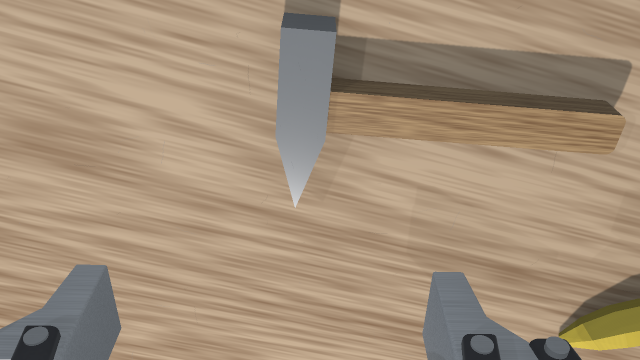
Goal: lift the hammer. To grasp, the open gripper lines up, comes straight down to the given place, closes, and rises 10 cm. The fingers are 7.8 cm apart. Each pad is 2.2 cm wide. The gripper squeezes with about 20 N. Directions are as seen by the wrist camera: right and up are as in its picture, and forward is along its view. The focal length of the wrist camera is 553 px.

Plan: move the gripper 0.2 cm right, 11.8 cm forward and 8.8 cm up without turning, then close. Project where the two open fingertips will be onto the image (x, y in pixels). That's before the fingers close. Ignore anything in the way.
[214, 52] and [383, 56]

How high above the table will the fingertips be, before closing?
1.5 cm

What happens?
It's held firmly, and lifts cleanly.
